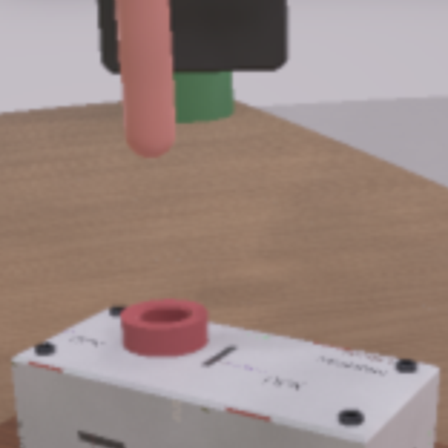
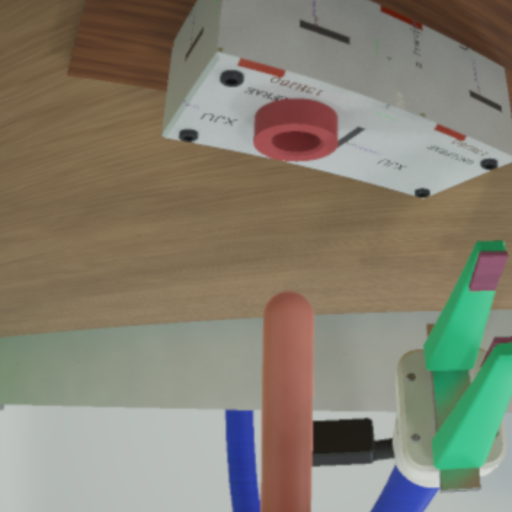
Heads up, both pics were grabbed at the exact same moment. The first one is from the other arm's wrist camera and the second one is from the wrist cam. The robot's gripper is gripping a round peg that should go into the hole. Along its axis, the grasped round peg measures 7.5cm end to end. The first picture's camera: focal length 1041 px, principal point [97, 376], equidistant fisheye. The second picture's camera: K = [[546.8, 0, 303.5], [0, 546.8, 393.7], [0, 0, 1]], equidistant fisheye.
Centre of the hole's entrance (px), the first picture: [164, 313]
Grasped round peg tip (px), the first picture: [151, 157]
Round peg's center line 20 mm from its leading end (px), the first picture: [146, 63]
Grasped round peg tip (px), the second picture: [288, 292]
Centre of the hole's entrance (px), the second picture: [295, 144]
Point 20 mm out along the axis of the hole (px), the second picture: [294, 225]
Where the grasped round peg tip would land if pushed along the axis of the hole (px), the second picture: [291, 144]
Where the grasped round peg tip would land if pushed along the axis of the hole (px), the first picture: [159, 313]

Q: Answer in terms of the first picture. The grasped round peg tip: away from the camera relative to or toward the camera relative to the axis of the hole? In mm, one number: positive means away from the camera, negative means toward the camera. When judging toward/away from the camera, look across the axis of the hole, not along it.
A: 0.0
